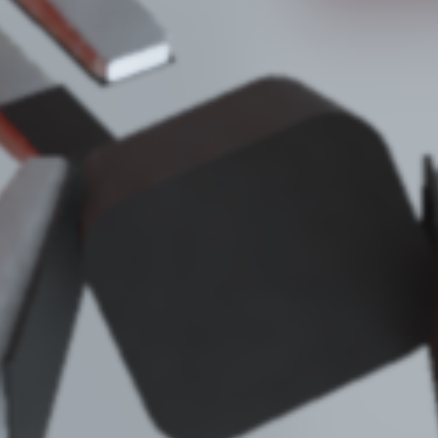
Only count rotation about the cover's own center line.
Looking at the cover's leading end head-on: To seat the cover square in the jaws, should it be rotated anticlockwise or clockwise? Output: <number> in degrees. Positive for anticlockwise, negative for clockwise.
+24
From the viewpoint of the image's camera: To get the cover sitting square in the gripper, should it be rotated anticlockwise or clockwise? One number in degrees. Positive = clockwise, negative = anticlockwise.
+24
